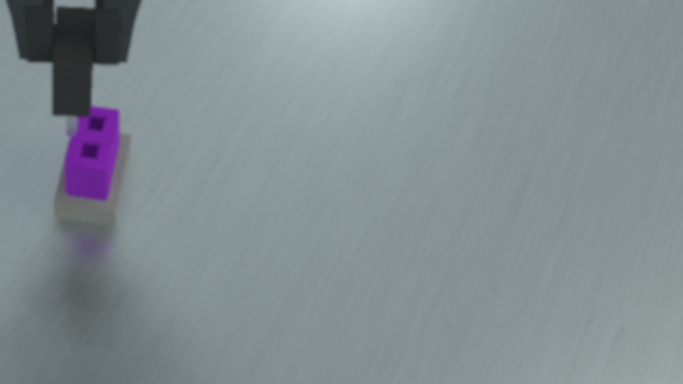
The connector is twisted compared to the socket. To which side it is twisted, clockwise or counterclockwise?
Counterclockwise

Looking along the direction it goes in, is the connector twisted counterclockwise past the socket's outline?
Yes.

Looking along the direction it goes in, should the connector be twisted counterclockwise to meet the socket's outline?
No.

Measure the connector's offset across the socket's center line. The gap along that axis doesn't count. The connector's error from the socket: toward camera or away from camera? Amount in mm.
Away from camera, 3.2 mm.

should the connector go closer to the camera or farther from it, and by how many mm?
closer to the camera, 3.2 mm

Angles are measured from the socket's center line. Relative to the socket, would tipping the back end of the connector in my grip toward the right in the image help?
No

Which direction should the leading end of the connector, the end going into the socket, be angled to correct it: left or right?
right

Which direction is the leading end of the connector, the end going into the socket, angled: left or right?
left

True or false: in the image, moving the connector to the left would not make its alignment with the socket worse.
False
